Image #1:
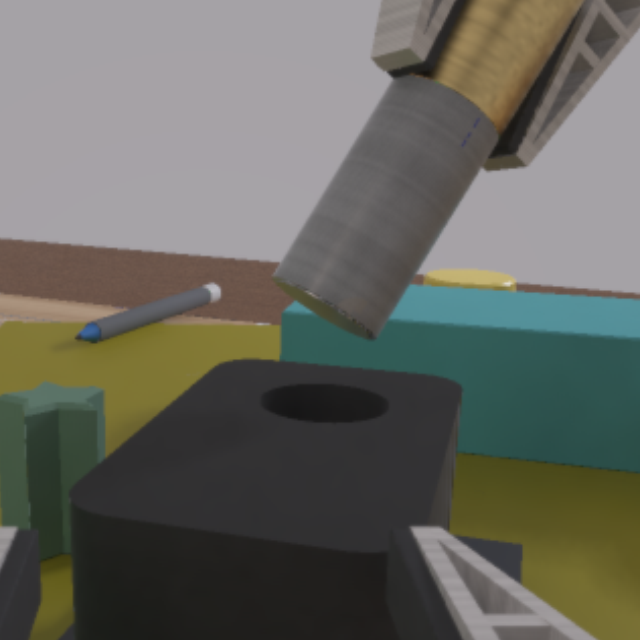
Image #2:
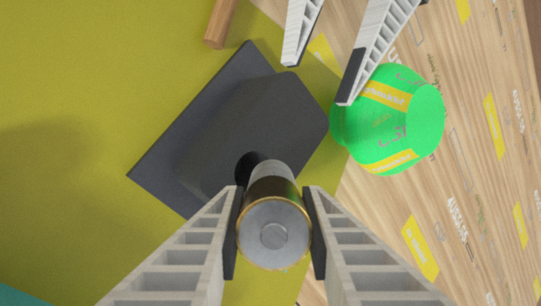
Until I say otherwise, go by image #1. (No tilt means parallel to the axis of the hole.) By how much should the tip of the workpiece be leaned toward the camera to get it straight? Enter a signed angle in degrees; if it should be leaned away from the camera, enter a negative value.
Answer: -21°
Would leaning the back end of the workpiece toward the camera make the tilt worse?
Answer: No
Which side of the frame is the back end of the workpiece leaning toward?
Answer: Right
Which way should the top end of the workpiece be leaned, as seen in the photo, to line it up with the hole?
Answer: Left
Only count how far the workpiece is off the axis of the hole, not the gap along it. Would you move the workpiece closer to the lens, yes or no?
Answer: Yes
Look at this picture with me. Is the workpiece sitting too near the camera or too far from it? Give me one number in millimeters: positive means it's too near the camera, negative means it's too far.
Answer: -1.0 mm
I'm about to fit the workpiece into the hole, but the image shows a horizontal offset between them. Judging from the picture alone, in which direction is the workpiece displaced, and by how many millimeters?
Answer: Left, 1.0 mm.
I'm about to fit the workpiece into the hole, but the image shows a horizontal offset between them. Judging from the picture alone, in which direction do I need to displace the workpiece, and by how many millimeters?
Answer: Right, 1.0 mm.
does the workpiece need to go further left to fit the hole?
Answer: no
